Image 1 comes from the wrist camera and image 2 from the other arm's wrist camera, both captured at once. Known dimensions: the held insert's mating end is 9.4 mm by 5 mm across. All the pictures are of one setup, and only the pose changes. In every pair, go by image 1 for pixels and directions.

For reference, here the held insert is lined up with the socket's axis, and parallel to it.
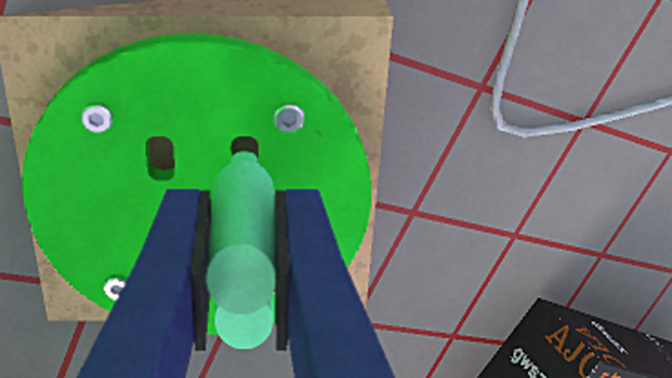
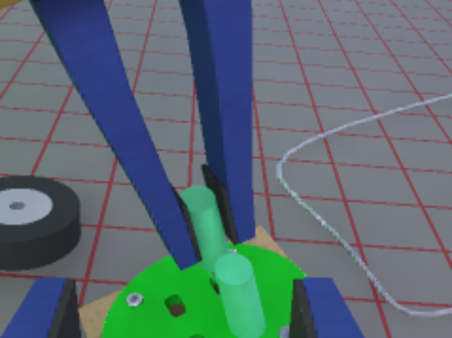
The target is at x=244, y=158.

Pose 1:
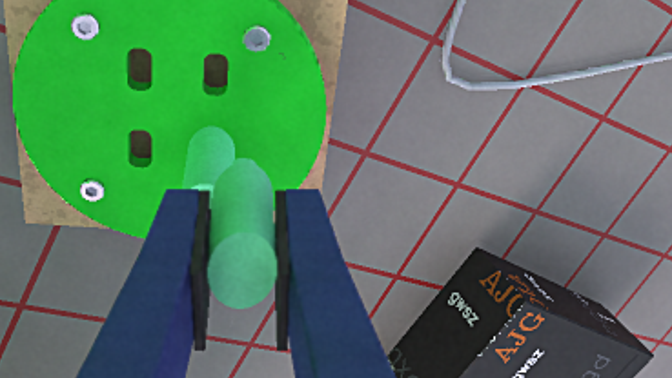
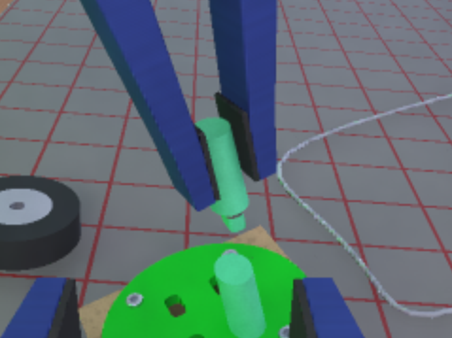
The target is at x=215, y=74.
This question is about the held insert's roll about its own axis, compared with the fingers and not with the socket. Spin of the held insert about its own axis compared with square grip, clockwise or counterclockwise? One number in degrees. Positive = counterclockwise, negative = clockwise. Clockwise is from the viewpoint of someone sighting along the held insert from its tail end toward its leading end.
-8

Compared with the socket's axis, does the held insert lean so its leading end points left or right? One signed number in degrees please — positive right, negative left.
-1

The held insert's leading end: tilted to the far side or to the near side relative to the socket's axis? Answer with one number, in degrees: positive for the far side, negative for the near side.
6
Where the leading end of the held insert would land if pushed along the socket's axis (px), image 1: x=244, y=111
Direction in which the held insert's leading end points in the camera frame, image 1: [-0.02, -0.40, 0.92]
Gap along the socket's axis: 2.86 cm

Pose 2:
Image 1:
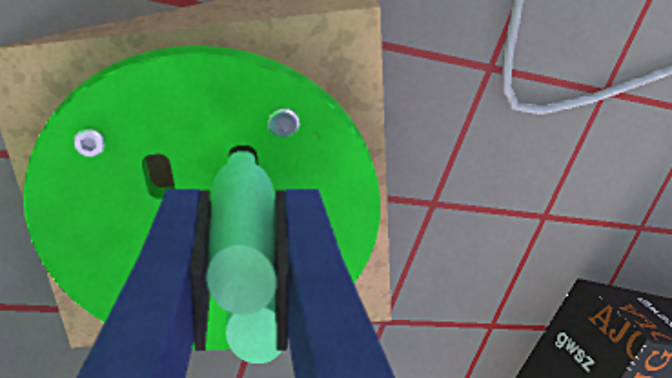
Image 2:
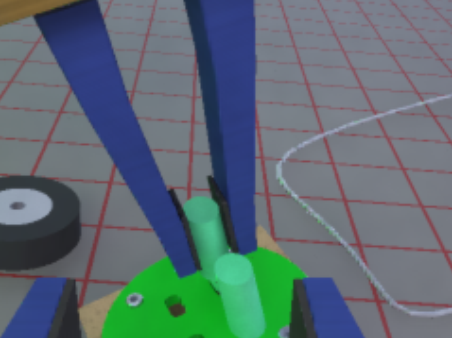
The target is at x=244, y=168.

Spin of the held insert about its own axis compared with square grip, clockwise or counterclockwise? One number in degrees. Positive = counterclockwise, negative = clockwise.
7

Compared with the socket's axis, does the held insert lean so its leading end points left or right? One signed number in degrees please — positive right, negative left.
0

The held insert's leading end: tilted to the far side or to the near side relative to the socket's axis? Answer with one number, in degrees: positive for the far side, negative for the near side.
0
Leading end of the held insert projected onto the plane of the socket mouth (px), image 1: x=243, y=168
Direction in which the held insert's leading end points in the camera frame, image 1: [-0.01, -0.50, 0.87]
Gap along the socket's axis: 0.15 cm

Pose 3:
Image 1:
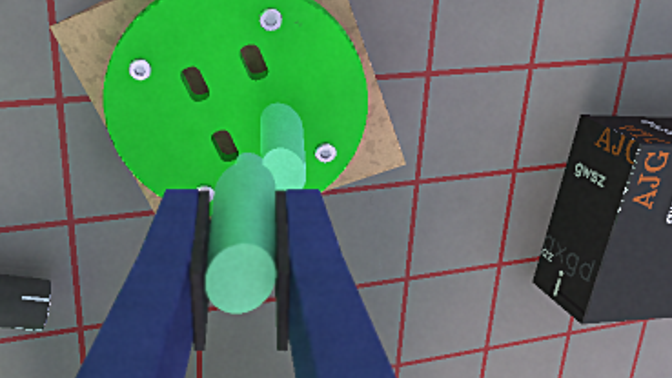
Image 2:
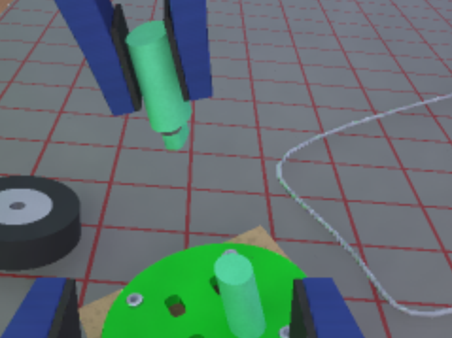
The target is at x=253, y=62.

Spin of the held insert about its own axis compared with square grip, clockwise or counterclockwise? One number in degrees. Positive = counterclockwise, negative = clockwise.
-16

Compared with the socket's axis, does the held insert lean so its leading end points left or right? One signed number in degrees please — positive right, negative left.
0

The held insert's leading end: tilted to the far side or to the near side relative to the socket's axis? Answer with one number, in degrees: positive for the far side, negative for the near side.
0
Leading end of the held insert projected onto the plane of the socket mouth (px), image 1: x=249, y=58
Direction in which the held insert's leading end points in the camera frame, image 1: [0.01, -0.48, 0.88]
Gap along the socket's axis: 5.56 cm

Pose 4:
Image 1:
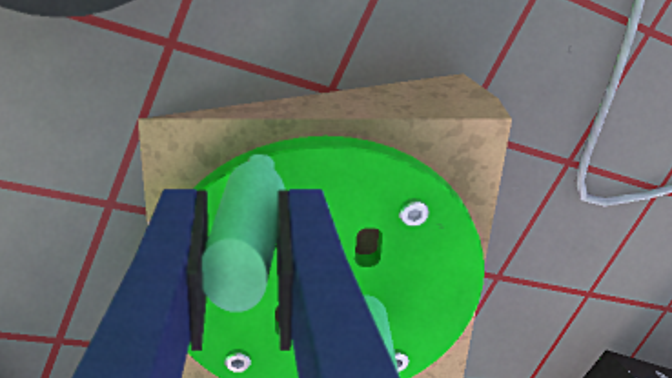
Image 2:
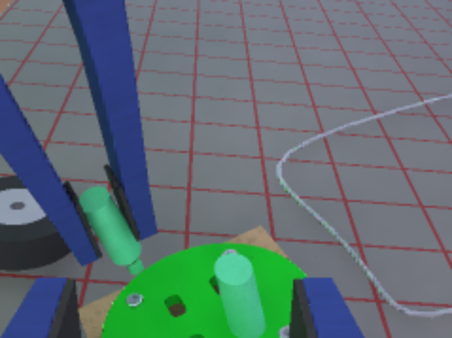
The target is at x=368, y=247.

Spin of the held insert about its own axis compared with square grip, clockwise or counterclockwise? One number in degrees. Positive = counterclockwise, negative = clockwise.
0

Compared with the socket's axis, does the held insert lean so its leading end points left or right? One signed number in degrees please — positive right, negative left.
8

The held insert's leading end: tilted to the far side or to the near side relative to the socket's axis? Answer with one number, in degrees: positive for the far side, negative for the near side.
3
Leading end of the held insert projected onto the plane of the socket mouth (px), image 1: x=261, y=162
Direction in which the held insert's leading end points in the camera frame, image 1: [0.14, -0.45, 0.88]
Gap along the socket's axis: 0.50 cm
